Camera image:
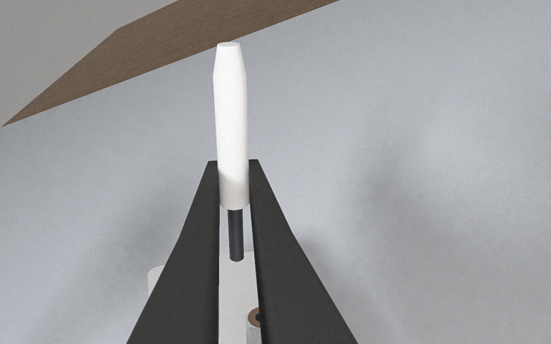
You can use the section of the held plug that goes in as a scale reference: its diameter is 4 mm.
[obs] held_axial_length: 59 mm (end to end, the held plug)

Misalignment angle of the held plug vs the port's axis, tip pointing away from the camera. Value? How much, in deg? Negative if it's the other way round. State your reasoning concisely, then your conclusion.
Tip at [236, 258]
50 mm back along its center line: [230, 82]
If it were straight, that would be at [230, 82]
The difference has a component of 0.0 px toward the camera
At about 1.18 px/mm, that's 0.0 / 1.18 = 0.0 mm
Its tail end leans asin(0.0 / 50) = 0° that way
So: 0

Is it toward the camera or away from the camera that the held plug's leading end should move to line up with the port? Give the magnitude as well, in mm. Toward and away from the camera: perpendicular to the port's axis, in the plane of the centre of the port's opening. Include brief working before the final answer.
Tip at [236, 258], port at [262, 317]
Gap along the axis ≈ 17.4 mm
Pushed straight in, it lands at [238, 307]
Its miss has a component of 10.8 px away from the camera
Scale that way ≈ 2.42 px/mm
Offset = 10.8 / 2.42 = 4.5 mm
So: toward, 4.5 mm

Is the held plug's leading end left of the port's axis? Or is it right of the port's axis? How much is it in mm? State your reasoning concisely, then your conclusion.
Tip at [236, 258], port at [262, 317]
Gap along the axis ≈ 17.4 mm
Pushed straight in, it lands at [238, 307]
Its miss has a component of 23.7 px left
Scale that way ≈ 3.46 px/mm
Offset = 23.7 / 3.46 = 6.8 mm
So: left, 6.8 mm
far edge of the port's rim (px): [262, 312]
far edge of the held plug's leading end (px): [236, 255]
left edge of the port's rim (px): [255, 317]
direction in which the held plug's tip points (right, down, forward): [0.00, 0.90, 0.44]
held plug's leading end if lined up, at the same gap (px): [262, 267]
